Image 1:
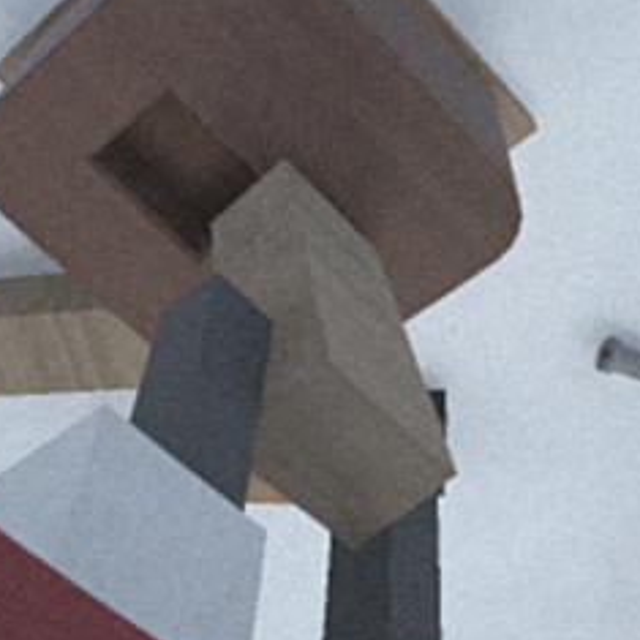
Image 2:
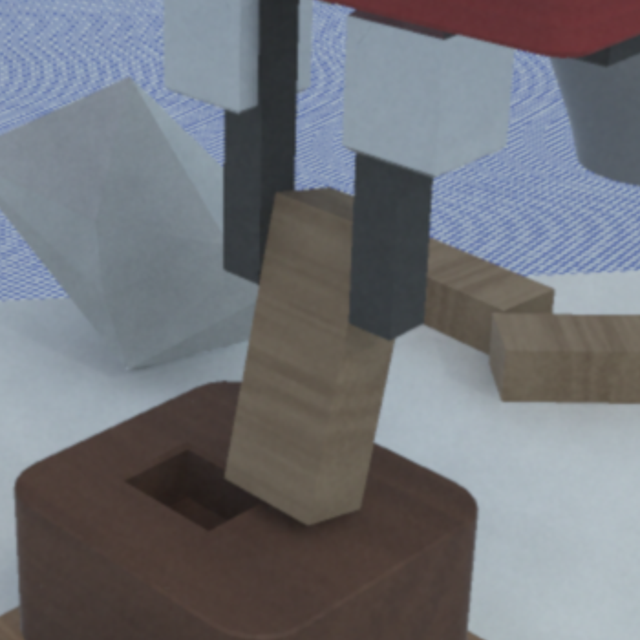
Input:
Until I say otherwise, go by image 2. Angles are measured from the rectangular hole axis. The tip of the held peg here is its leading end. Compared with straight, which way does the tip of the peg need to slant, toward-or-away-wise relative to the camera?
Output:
Away from the camera
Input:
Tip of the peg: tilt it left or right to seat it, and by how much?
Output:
Right by 9°
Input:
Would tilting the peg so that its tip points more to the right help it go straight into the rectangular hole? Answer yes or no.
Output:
yes
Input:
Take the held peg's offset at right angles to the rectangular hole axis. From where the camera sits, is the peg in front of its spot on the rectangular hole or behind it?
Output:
in front
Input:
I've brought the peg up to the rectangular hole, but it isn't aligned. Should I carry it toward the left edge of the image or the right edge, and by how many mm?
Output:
The left edge, 19 mm
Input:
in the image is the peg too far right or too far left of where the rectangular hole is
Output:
too far right
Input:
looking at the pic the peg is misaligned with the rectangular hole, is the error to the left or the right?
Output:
to the right
